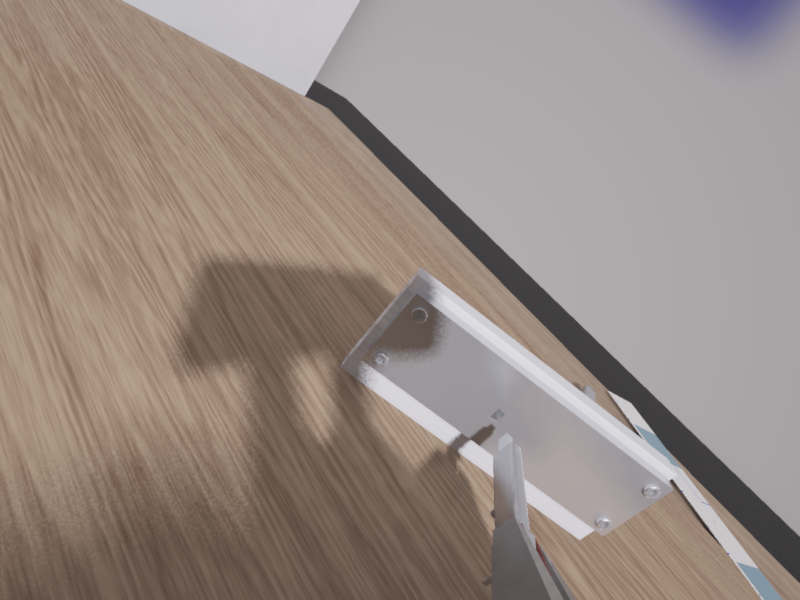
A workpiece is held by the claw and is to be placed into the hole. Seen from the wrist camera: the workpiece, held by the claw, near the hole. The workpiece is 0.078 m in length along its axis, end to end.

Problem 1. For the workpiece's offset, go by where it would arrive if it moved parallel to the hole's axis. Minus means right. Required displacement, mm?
2 mm
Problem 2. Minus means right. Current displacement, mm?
-2 mm
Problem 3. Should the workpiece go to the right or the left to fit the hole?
It should go to the left.
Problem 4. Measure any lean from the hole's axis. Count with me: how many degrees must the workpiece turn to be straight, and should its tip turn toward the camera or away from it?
2 degrees, away from the camera.
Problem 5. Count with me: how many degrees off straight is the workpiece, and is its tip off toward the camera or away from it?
2 degrees, toward the camera.
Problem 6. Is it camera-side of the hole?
No.
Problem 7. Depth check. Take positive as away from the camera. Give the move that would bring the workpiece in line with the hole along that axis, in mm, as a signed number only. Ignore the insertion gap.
-1
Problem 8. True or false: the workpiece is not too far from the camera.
False
